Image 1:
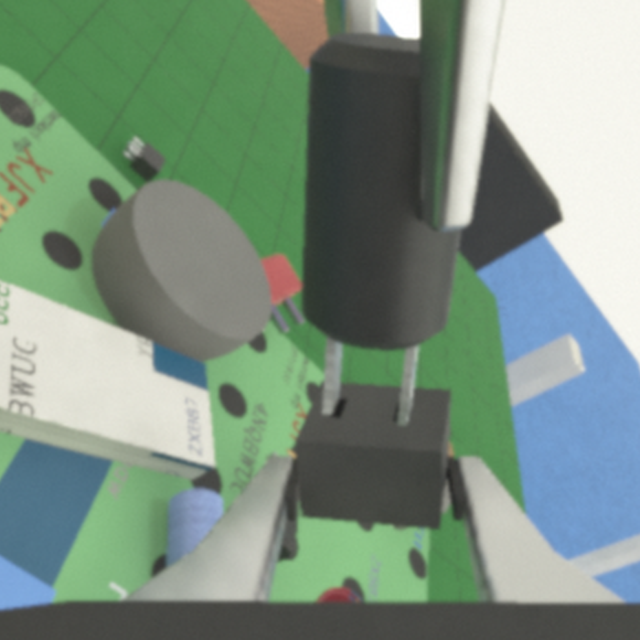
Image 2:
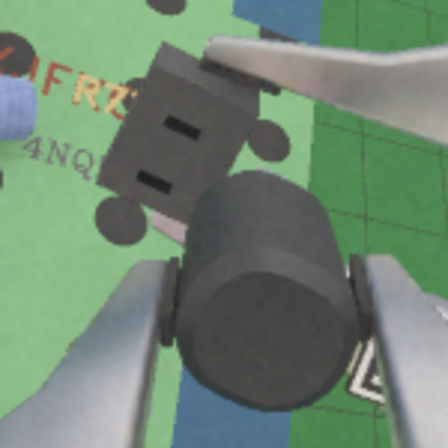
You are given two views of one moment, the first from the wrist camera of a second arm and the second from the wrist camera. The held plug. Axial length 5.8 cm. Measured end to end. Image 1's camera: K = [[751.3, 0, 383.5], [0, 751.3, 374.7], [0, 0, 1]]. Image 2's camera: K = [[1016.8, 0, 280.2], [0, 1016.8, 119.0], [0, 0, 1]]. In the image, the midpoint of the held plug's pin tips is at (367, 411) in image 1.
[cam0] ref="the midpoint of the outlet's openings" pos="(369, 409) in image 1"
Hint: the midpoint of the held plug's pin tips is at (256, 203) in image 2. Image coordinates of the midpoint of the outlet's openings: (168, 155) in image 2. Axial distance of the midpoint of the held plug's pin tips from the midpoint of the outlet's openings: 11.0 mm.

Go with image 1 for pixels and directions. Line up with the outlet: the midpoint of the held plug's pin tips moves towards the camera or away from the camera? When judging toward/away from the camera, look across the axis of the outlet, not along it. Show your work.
Image 1: tip at (367, 411), outlet at (369, 409)
Image 2: tip at (256, 203), outlet at (168, 155)
Let g be the gap along the axis, d the offset away from image 1's camera, and s the offset to the right in image 1
s ≈ -0.4 mm
In image 1 it looks -0.3 mm out along the axis: 0.85 g + 0.53 d = -0.3
In image 2 it looks 17.9 mm across the axis (right is positive): -1.0 d + 0.07 s = 17.9
Solving: g = 10.8 mm, d = -17.9 mm
Answer: Away
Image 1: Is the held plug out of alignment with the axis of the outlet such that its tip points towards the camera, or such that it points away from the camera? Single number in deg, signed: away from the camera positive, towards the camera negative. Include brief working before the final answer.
If it were straight, the held plug would be seen about 58° from end-on
It's seen about 58° from end-on
Its tail end leans 58 - 58 = 0°
Answer: 0
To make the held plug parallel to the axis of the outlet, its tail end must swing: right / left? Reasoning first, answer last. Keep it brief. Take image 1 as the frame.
Tip at (367, 411)
50 mm back along its center line: (393, 104)
If it were straight, that would be at (359, 104)
The difference has a component of 34.7 px right
At about 7.26 px/mm, that's 34.7 / 7.26 = 4.8 mm
Its tail end leans asin(4.8 / 50) = 6° that way, so its tip points left
Answer: Left
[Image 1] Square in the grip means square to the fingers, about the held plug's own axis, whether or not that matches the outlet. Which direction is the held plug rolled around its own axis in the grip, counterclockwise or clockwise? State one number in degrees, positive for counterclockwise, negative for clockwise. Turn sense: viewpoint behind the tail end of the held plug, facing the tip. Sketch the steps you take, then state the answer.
Across its tip, its midline runs from (326, 405) to (408, 418)
Square in the fingers, that would run from (327, 416) to (406, 407)
So it's rolled about 28° clockwise
Answer: -28
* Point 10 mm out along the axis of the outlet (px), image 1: (368, 365)
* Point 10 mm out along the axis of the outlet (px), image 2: (164, 174)
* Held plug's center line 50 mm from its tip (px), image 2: (266, 314)
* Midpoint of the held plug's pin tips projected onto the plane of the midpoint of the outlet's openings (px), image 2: (255, 181)
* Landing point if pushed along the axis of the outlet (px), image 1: (368, 464)
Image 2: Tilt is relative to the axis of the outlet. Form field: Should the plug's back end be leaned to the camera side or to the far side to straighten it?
The back end should be leaned 5° to the far side.
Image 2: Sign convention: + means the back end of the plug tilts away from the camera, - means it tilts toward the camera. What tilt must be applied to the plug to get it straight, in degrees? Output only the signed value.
+5
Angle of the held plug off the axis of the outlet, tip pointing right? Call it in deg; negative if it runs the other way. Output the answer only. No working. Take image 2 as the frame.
-1
